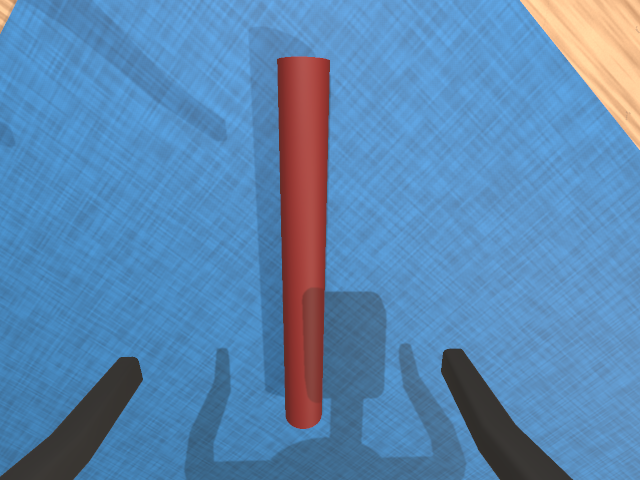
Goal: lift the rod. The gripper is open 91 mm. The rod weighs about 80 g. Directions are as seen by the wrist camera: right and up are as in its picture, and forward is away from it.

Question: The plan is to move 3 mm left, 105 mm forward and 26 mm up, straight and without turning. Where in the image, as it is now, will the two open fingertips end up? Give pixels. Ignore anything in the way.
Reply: [224, 262] and [377, 258]

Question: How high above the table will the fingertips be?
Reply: -6 mm

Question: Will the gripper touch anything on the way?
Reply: Yes

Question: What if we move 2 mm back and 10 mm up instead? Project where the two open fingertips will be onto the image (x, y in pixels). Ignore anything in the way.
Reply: [137, 338] and [444, 330]

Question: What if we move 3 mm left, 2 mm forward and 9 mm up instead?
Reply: [132, 338] and [428, 331]
